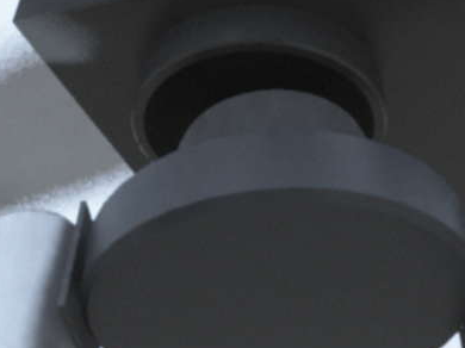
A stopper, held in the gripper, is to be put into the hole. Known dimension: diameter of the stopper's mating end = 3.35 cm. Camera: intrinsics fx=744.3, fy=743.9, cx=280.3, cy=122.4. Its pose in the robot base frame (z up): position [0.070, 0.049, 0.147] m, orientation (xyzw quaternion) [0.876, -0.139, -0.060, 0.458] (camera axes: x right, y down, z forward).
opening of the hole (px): (259, 131)
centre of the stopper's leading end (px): (272, 156)
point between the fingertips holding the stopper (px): (280, 243)
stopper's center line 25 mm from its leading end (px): (282, 315)
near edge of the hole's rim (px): (259, 50)
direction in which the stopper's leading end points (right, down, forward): [-0.06, -0.72, 0.69]
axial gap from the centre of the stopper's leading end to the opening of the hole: 5 mm
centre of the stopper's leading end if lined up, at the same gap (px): (258, 162)
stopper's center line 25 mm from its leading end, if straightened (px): (271, 323)
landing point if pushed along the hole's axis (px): (272, 126)
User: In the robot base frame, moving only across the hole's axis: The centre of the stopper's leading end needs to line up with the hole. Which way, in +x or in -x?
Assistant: -x
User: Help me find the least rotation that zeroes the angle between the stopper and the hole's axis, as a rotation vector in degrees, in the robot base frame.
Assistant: [3, -4, 0]
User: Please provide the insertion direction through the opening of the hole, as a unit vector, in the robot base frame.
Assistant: [0.00, -0.08, -1.00]
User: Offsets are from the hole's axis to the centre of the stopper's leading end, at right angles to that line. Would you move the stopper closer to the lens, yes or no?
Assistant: No
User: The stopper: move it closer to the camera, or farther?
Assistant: Farther
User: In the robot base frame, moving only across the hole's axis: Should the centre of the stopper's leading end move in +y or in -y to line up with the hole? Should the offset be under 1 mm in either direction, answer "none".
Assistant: none
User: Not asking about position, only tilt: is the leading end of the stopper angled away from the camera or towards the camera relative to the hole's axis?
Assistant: away
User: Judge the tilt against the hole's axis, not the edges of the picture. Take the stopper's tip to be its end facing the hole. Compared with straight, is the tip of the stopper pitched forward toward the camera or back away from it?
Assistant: The tip is pitched back away from the camera.
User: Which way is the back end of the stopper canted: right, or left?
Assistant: It's canted right.
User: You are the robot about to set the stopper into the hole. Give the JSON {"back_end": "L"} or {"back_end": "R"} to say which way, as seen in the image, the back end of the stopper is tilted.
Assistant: {"back_end": "R"}
